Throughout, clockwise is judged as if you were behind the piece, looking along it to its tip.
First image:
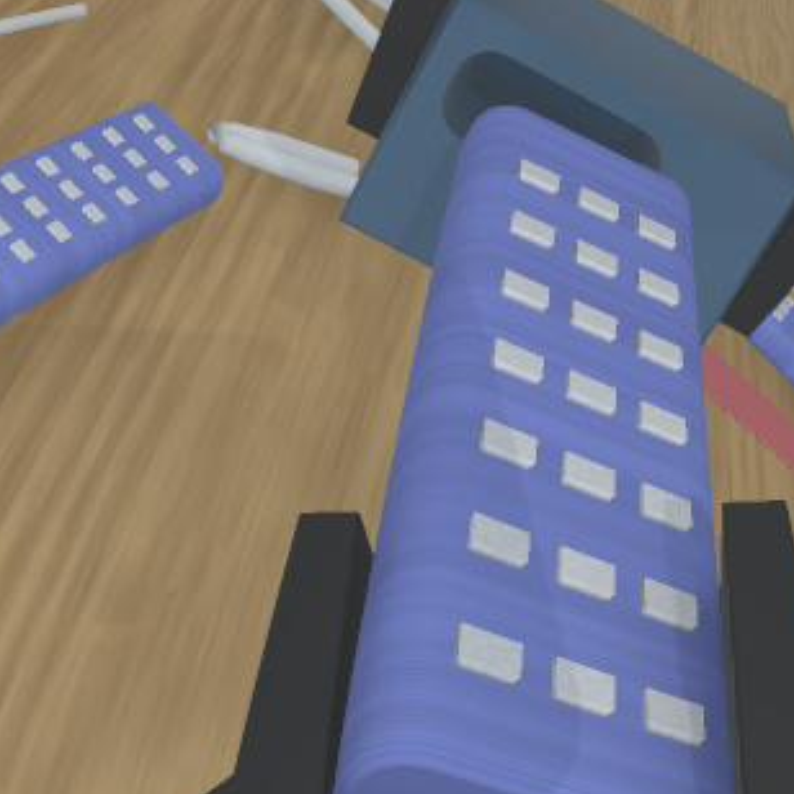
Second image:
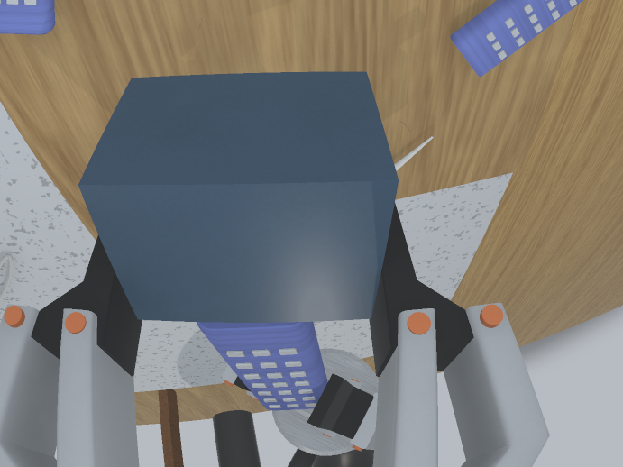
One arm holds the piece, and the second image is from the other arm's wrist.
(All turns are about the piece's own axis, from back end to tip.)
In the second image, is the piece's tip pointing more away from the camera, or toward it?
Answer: toward

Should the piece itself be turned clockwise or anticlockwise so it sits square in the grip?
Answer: anticlockwise
